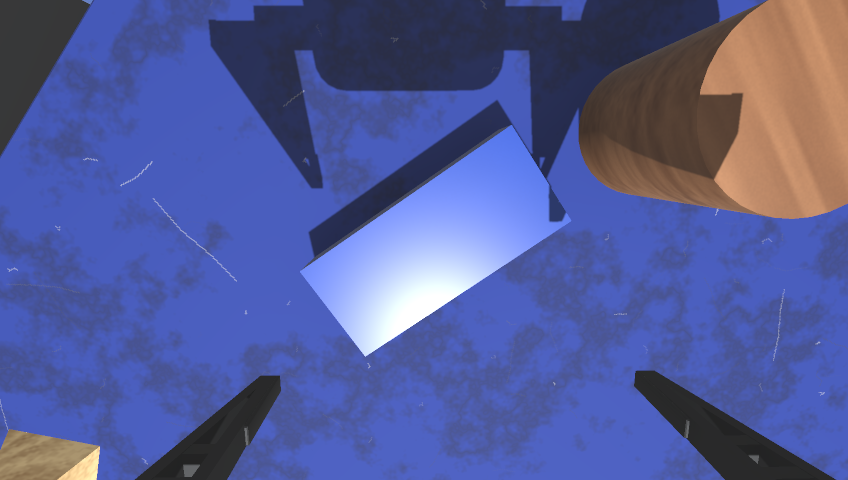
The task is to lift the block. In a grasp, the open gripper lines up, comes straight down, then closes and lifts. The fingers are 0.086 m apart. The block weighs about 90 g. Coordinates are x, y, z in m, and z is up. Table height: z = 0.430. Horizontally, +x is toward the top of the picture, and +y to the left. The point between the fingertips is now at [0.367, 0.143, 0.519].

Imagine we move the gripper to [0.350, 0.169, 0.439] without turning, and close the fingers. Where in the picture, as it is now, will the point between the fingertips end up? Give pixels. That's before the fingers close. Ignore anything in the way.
[378, 323]

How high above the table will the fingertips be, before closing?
0.009 m

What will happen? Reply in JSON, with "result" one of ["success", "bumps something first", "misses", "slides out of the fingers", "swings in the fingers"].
{"result": "slides out of the fingers"}

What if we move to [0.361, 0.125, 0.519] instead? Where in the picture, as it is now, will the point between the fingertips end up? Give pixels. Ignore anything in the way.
[531, 402]

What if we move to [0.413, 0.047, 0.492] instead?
[782, 183]

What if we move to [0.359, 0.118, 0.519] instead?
[556, 407]

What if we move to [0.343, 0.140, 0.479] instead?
[452, 385]

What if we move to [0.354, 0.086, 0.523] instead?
[694, 435]

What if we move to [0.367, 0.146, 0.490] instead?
[438, 333]

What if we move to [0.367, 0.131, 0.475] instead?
[480, 315]
